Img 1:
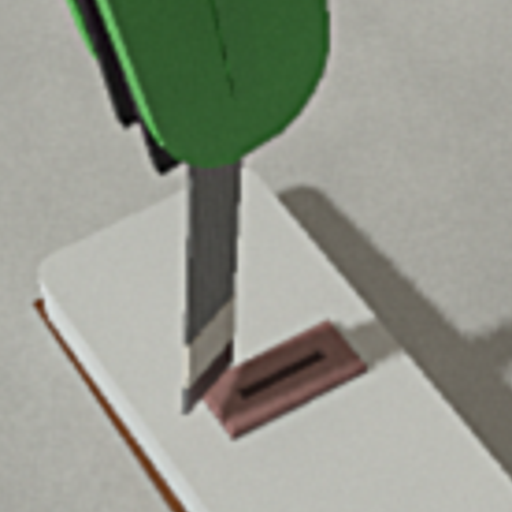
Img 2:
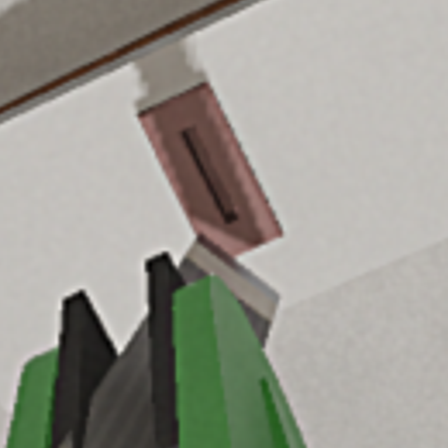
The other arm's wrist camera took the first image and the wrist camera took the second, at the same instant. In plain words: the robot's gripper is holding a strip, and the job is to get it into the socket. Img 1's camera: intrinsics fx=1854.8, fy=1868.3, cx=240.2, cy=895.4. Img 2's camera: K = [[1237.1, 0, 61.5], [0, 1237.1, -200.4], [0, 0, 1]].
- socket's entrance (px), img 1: [281, 373]
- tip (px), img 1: [207, 387]
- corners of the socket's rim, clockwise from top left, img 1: [237, 389], [318, 348], [324, 356], [243, 398]
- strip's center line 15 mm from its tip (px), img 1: [211, 282]
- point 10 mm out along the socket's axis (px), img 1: [276, 312]
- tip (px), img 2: [238, 266]
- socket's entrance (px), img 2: [209, 176]
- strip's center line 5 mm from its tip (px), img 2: [232, 278]
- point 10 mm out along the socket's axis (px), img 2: [207, 207]
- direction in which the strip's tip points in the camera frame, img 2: [0.25, 0.11, 0.96]
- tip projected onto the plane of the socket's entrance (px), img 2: [238, 257]
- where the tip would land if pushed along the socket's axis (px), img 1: [209, 401]

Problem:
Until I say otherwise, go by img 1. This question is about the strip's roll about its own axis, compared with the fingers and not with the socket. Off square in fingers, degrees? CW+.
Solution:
-28.9°

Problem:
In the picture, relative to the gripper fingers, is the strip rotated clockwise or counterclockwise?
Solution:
It's rotated counterclockwise.

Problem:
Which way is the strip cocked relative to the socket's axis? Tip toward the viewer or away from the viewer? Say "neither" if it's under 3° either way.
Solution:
toward

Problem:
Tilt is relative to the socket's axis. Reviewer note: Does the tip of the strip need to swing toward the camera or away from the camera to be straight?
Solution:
The tip needs to swing 6.5° away from the camera.

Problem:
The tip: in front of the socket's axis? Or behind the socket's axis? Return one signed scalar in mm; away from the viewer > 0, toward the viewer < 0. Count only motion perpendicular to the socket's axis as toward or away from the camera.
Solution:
-3.0

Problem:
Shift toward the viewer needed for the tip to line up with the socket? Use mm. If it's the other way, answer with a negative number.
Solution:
-3.0

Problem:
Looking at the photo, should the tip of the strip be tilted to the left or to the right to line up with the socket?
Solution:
To the right.

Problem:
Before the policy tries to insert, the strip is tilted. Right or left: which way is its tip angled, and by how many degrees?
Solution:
Left, 7.1 degrees

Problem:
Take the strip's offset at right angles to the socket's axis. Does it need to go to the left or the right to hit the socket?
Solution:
right

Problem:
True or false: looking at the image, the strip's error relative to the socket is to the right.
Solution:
False

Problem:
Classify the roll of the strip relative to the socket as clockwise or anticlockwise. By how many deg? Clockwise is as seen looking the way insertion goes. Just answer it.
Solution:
anticlockwise, 29.7°

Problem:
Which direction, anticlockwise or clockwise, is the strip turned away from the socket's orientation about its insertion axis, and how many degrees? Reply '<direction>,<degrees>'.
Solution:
anticlockwise,29.7

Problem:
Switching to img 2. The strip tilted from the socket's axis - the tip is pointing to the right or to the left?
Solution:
right

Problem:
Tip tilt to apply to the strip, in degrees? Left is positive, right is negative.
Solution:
+6.8°
